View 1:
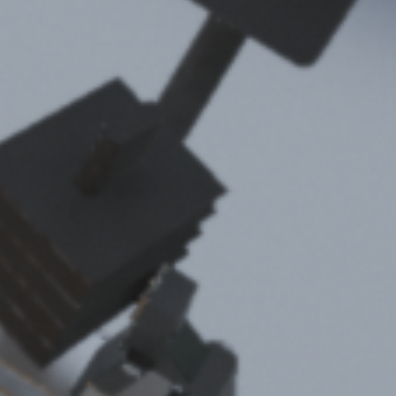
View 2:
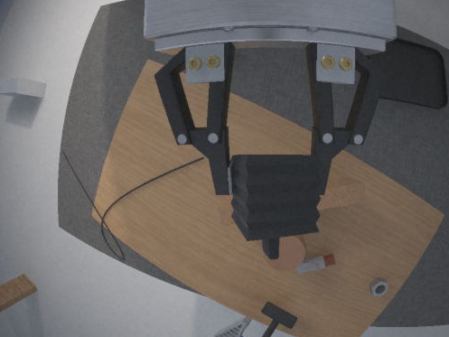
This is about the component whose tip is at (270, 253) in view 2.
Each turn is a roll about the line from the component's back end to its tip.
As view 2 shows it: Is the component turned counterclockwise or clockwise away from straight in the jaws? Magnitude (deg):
18.4° counterclockwise
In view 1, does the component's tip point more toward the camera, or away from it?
toward
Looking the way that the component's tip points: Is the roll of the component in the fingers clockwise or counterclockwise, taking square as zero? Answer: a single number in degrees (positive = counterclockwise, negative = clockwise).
18.4
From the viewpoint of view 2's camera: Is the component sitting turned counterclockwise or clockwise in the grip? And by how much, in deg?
18.4° counterclockwise
